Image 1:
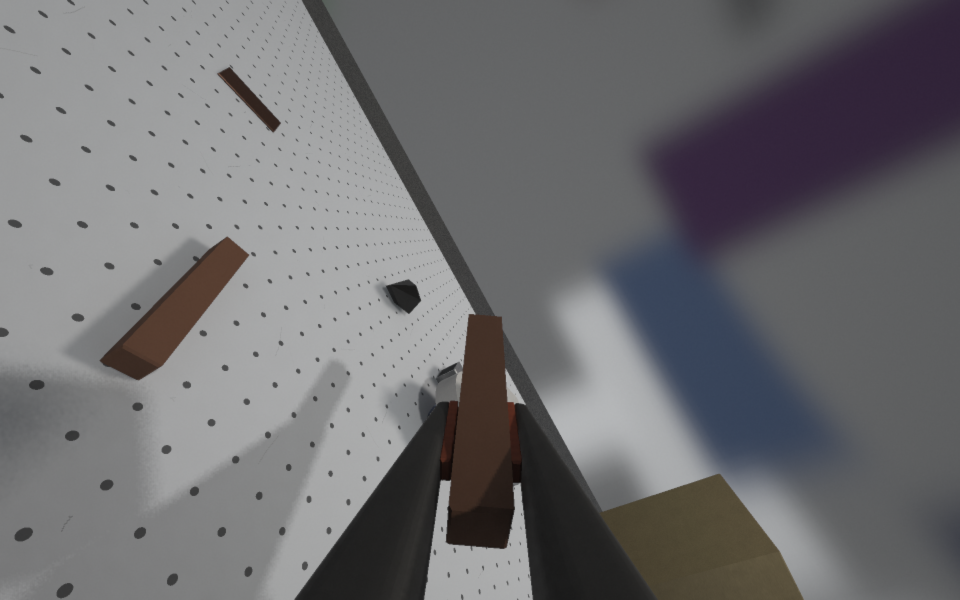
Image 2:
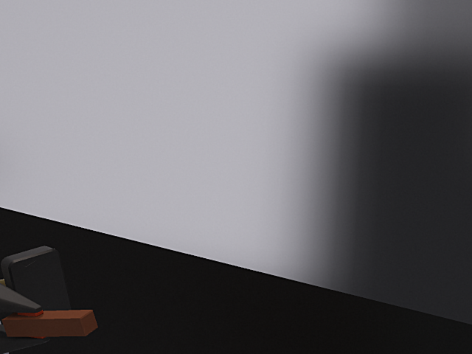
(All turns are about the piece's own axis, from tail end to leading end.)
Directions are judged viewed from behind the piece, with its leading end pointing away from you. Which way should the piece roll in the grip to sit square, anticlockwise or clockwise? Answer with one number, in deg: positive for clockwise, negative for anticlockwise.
-4
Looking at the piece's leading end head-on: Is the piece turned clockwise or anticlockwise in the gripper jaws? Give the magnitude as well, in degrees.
4 degrees anticlockwise
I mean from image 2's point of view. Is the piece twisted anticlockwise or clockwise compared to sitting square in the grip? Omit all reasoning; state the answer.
anticlockwise
